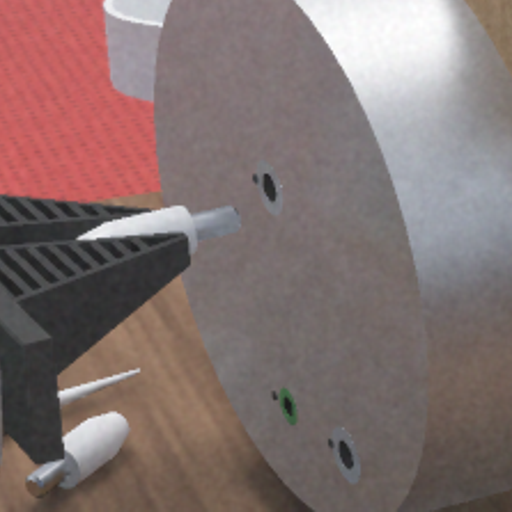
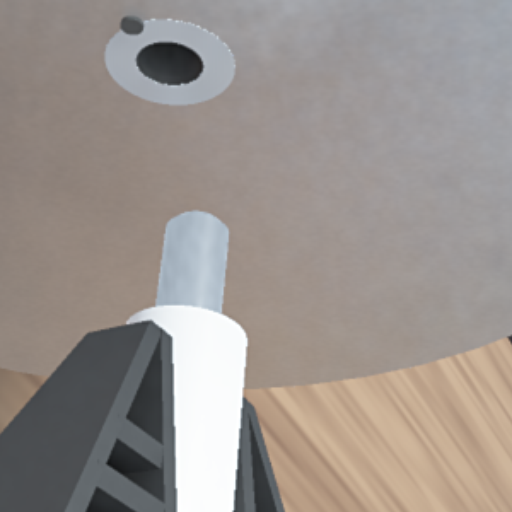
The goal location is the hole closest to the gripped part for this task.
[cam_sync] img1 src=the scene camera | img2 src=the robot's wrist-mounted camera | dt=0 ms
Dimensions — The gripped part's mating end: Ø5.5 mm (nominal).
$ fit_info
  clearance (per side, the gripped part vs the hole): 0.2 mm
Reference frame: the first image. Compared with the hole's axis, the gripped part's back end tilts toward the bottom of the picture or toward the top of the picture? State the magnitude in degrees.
0°
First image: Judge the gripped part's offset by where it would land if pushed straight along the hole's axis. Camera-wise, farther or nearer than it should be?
Nearer
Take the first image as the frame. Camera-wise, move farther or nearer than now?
Farther
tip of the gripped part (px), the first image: (236, 217)
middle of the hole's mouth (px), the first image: (269, 187)
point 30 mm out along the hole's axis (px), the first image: (132, 219)
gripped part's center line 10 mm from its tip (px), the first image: (190, 228)
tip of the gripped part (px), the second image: (198, 223)
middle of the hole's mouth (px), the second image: (169, 63)
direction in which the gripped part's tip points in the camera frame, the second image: [0.11, -0.81, 0.58]
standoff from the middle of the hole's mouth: 11.5 mm
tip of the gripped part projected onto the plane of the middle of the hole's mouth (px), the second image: (210, 119)
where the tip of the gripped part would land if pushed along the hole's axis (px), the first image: (289, 205)
